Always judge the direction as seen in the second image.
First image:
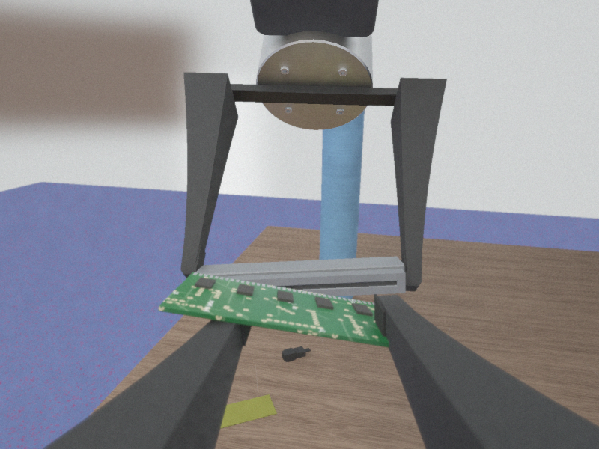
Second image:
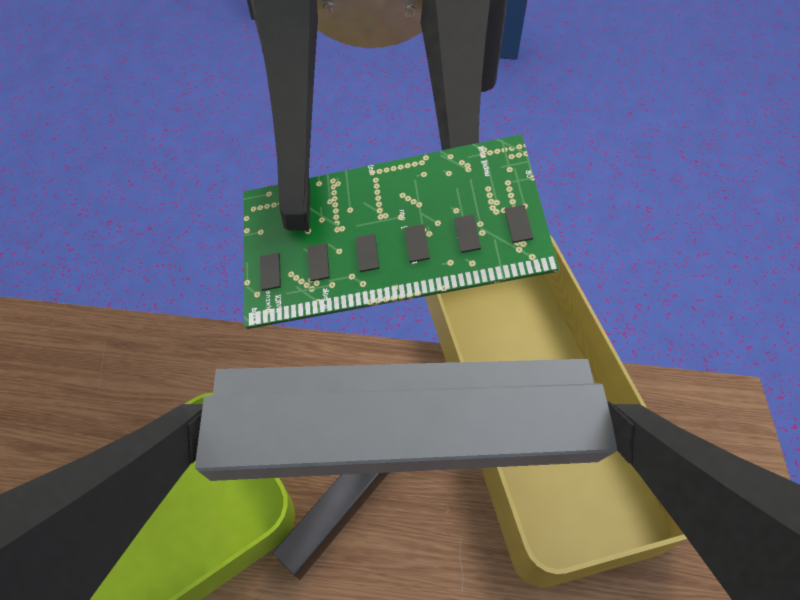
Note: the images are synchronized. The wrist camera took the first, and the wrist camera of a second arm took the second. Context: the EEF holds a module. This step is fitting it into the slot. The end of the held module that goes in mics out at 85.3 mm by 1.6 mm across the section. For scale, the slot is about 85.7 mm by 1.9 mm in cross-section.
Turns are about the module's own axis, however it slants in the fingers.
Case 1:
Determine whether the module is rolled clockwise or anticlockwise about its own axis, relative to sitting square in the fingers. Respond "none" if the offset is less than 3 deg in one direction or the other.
Anticlockwise

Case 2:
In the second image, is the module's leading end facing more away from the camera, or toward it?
Toward

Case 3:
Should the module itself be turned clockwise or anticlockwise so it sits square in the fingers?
Clockwise
